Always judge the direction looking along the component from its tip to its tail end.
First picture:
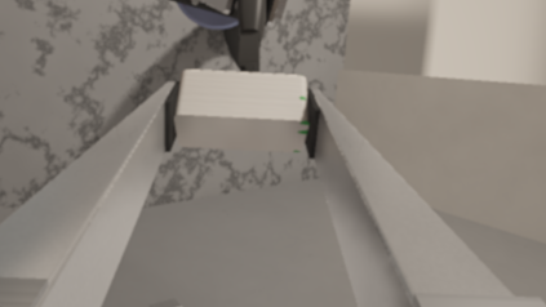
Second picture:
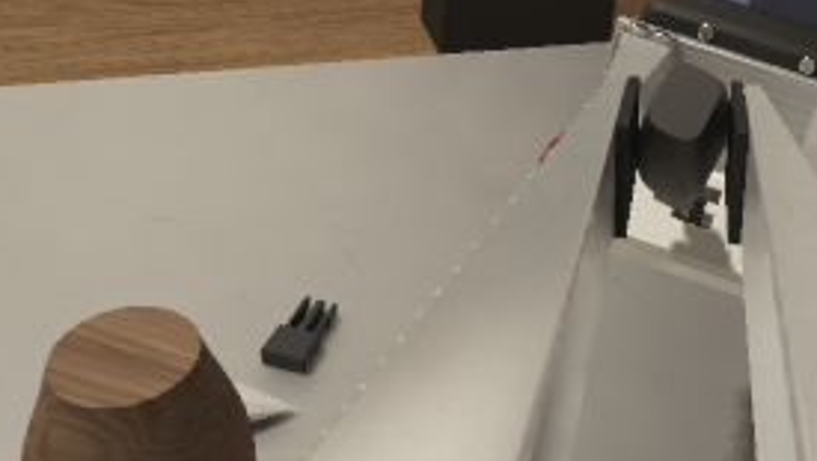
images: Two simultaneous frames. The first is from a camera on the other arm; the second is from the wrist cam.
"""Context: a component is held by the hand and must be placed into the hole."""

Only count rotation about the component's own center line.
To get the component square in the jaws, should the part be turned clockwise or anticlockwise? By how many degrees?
23° clockwise

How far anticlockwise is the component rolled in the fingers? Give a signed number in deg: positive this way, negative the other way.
23

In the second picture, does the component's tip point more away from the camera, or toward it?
away

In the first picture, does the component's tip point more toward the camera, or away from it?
toward
